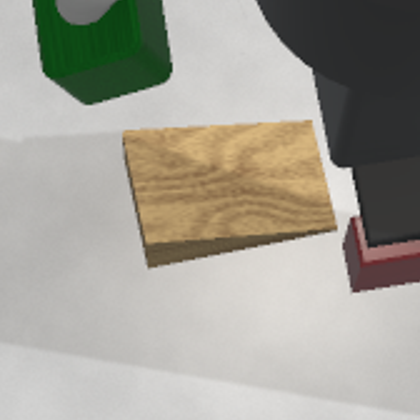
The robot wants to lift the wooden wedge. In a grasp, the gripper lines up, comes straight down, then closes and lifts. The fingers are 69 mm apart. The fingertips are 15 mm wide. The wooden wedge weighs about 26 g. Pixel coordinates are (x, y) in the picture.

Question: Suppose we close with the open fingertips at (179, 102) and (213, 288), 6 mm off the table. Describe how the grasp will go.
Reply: It's held firmly, and lifts cleanly.
